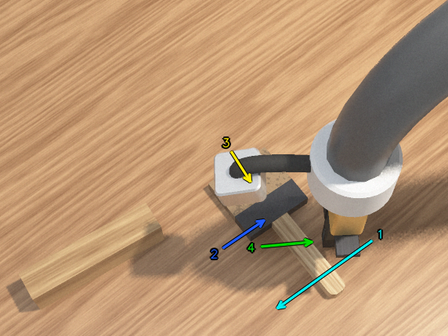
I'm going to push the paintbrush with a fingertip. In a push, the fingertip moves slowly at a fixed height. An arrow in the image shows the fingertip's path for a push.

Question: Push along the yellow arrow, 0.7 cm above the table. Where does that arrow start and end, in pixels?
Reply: From (231, 152) to (250, 181)

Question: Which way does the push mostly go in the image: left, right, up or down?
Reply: down

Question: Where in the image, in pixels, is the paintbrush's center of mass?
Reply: (273, 212)

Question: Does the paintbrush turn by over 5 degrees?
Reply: No.
